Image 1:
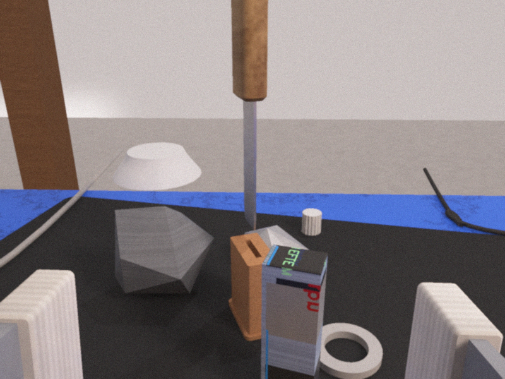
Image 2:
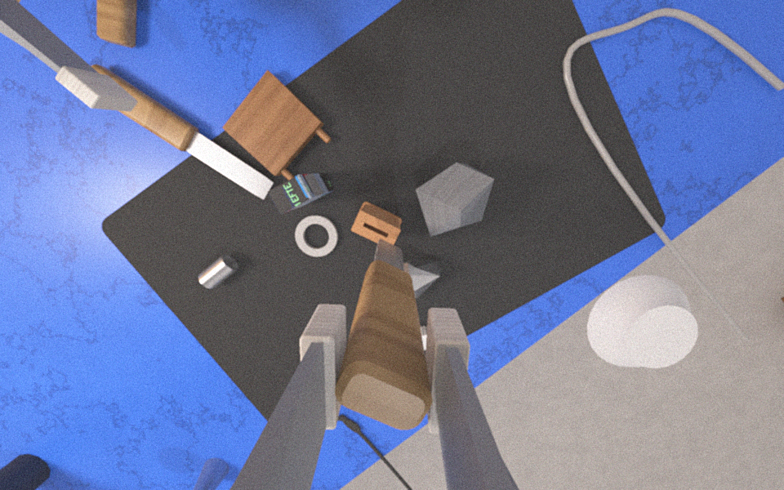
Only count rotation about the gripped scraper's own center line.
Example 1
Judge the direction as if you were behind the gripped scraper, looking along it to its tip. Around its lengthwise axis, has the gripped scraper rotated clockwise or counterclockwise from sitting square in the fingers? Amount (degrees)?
Clockwise, 25.0°
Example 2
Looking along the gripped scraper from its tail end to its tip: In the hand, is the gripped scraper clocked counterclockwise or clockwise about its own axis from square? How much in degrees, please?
Clockwise, 25.0°
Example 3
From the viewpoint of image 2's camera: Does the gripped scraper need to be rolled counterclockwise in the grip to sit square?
Yes
